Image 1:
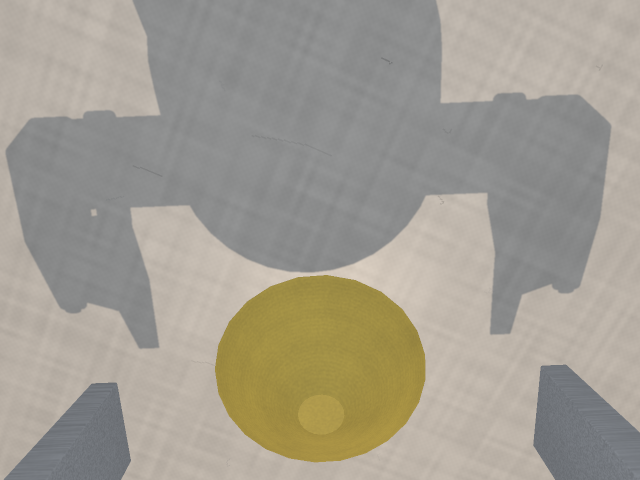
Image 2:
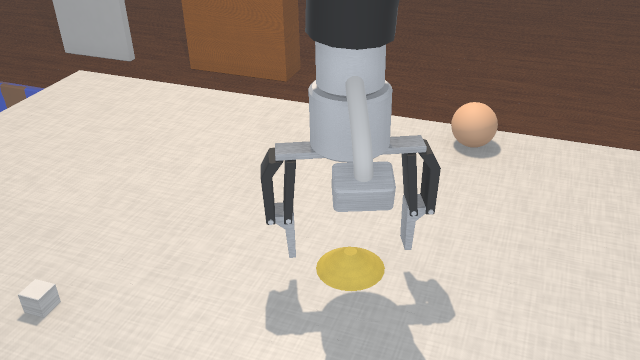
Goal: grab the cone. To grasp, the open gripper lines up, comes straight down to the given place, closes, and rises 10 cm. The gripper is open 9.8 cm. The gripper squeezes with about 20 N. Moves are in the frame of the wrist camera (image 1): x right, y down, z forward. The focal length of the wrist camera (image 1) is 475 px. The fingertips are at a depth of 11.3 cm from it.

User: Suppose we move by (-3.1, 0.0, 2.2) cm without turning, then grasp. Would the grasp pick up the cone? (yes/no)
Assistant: no
